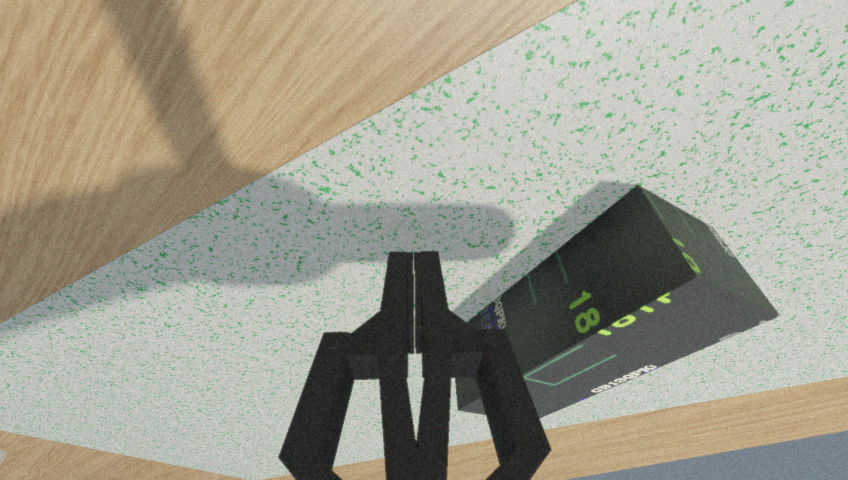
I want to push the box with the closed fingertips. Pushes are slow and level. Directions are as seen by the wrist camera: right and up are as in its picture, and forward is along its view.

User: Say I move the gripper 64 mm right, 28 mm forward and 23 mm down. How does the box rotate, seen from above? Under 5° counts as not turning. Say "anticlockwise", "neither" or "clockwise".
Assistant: neither

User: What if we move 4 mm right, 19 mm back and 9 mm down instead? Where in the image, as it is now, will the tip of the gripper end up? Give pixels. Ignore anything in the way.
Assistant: (424, 300)
